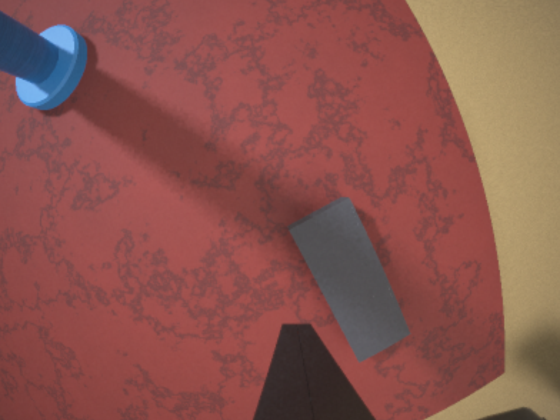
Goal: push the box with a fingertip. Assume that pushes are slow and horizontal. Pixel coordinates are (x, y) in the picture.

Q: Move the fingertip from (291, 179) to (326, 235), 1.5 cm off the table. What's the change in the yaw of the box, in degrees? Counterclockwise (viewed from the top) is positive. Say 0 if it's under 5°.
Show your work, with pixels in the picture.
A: In the picture, it goes mostly down.
The center of mass is at (352, 282).
The push's line passes through the center of mass.
Pushing down, through the center of mass, slides it with almost no turn.
Answer: 0
